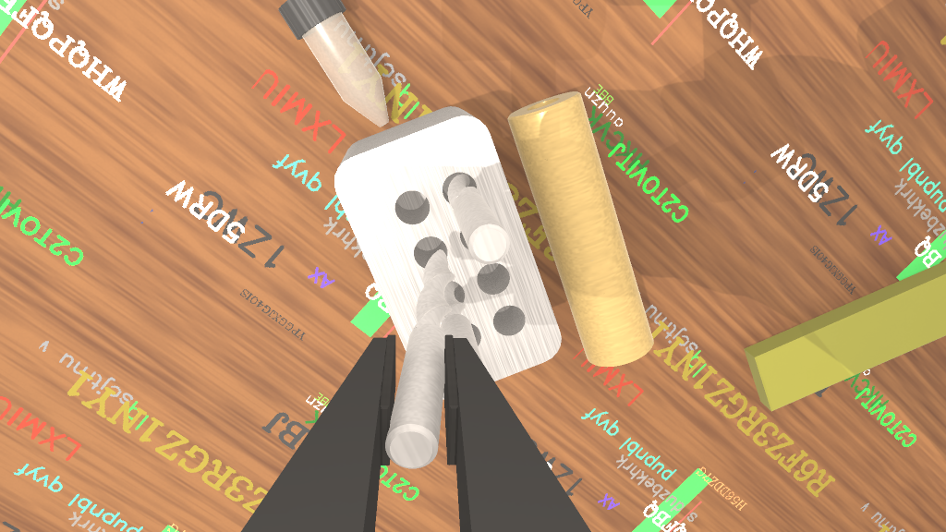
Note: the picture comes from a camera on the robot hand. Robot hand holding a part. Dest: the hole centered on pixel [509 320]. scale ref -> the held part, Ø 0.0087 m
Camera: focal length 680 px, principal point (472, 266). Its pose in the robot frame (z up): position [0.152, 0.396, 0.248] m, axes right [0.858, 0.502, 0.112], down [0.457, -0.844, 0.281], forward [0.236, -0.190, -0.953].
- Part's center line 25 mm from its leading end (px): (435, 297)
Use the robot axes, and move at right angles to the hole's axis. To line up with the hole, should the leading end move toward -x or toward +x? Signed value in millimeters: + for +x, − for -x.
32
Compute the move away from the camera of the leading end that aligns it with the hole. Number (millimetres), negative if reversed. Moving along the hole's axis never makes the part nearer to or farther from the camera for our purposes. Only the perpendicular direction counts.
30
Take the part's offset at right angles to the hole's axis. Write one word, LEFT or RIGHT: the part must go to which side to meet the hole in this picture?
RIGHT
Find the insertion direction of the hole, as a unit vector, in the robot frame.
[0.00, 0.00, -1.00]
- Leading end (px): (441, 263)
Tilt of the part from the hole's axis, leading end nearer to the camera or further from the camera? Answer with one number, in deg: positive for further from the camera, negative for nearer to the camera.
-1
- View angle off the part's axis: 20 degrees
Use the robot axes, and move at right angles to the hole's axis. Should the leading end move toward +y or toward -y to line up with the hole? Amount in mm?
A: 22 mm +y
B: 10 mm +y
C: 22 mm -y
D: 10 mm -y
D
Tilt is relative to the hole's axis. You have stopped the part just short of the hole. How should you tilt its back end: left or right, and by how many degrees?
Right, 8°
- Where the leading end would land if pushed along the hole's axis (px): (437, 249)
